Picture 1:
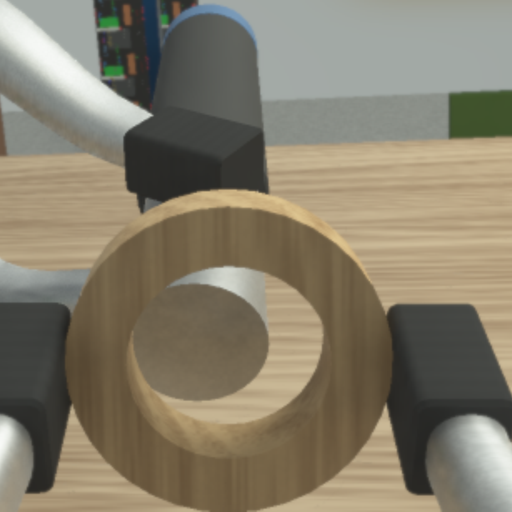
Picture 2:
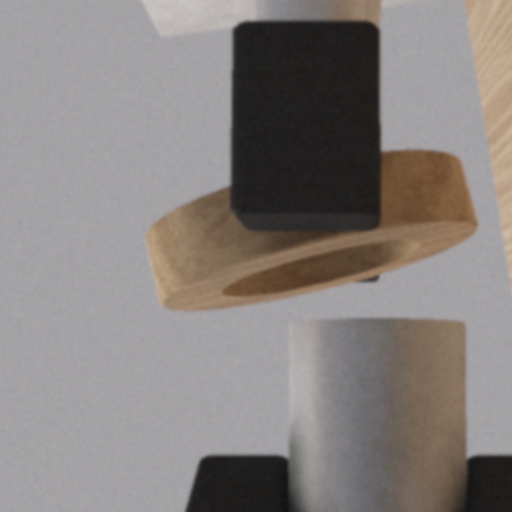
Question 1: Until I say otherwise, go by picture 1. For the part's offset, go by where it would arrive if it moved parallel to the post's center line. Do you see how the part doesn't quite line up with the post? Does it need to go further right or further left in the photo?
It needs to go further left.
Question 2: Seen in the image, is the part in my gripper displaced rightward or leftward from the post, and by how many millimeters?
Rightward, 3.9 mm
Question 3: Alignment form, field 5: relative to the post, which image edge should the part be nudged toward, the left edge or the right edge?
Left edge
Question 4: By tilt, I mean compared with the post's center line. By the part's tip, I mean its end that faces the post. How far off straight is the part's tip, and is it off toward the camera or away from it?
14°, away from the camera
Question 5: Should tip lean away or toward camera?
toward
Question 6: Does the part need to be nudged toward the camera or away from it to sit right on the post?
Away from it
